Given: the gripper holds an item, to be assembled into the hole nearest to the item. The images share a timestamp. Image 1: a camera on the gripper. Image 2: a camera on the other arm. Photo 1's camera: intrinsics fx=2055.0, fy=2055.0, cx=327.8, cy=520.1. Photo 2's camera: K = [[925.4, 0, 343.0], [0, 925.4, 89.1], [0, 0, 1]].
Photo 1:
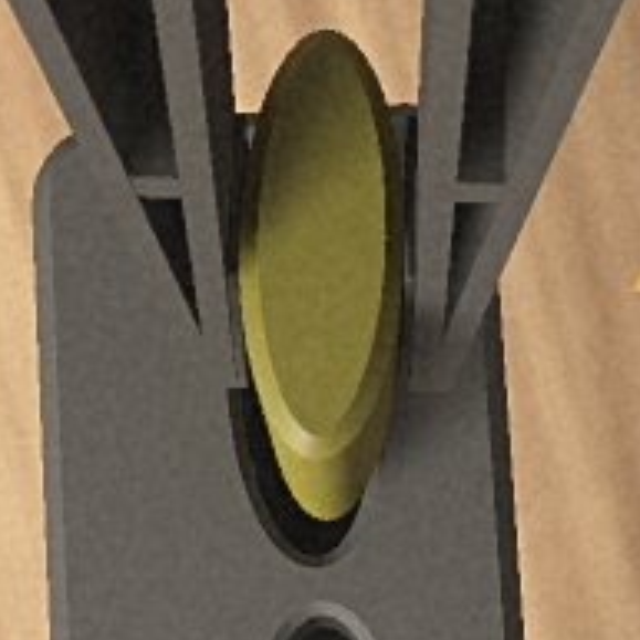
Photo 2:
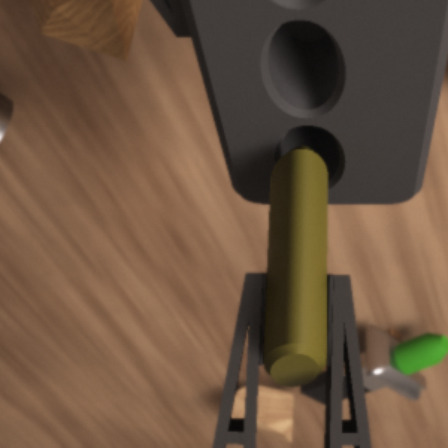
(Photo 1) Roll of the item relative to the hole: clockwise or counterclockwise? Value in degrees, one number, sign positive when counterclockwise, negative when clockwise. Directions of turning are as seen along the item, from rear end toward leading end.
-5
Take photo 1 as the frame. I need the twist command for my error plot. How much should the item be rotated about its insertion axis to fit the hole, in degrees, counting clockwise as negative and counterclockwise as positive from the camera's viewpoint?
5°
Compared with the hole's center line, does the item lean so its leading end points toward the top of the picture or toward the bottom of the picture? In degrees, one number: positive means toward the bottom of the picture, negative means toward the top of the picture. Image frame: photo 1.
-1
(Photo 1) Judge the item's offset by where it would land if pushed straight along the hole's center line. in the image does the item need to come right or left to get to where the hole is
left
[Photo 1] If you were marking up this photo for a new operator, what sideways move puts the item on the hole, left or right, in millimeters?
Left, 1.9 mm
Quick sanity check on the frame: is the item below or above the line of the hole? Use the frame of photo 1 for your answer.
Above
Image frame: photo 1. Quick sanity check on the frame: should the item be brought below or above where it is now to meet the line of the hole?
Below
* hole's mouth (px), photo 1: (306, 381)
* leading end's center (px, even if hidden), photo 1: (330, 348)
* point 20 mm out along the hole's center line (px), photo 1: (298, 324)
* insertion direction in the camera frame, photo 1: [0.02, 0.13, 0.99]
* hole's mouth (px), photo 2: (310, 161)
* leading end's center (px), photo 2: (299, 175)
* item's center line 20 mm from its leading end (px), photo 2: (296, 285)
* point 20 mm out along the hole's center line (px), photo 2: (308, 271)
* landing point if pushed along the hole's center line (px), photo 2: (299, 166)
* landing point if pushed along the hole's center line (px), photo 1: (331, 353)
